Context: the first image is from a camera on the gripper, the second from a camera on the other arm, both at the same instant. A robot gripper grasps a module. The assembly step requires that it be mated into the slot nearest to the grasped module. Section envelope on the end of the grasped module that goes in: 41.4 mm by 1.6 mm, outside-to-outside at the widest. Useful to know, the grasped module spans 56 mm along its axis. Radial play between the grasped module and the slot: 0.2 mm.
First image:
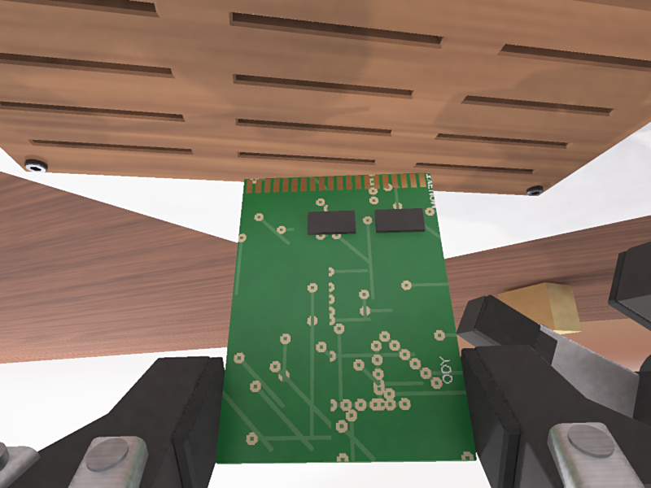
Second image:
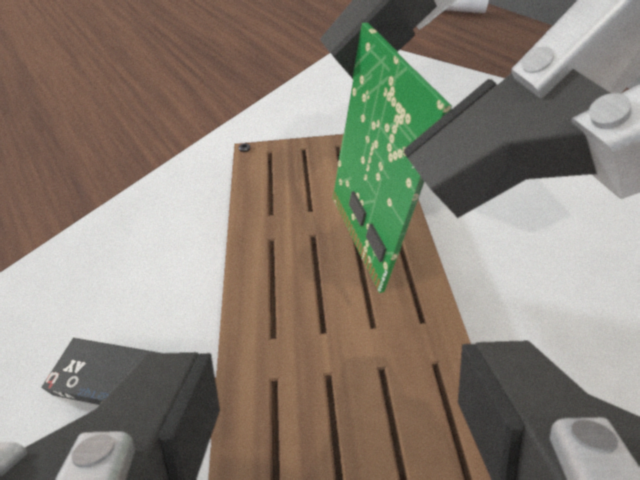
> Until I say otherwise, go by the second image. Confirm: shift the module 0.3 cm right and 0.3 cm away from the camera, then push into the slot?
No. Swing the module's back end 8 degrees left and 4 degrees towards the camera, pivoting on its leading end. Turn it 12 degrees clockwise, as seen from its back end. Then make that move, and push it straight in.
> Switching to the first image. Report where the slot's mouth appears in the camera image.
[327, 87]
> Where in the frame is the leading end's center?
[336, 177]
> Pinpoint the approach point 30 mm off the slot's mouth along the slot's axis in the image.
[332, 205]
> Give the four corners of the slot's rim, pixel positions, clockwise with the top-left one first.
[235, 75], [414, 92], [411, 97], [235, 82]
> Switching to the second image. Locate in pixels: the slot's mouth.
[363, 275]
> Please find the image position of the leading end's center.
[355, 240]
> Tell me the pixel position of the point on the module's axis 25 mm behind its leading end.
[371, 176]
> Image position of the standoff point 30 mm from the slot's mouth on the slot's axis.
[367, 216]
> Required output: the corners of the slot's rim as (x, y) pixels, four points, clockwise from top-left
[352, 232], [357, 231], [376, 327], [370, 328]
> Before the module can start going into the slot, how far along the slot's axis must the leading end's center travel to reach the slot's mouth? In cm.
2.1 cm
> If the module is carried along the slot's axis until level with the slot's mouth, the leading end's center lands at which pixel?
[354, 280]
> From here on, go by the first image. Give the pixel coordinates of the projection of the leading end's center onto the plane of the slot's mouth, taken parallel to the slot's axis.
[332, 97]
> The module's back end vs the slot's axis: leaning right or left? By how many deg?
1 degree left
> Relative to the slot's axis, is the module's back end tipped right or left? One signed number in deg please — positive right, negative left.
-1
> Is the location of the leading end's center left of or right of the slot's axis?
right
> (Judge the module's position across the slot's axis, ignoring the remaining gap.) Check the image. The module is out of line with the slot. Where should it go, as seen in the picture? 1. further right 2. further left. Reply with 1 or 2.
2
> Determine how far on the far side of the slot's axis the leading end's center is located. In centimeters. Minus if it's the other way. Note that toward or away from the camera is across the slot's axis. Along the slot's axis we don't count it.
+0.4
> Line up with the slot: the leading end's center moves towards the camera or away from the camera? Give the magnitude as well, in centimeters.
0.4 cm towards
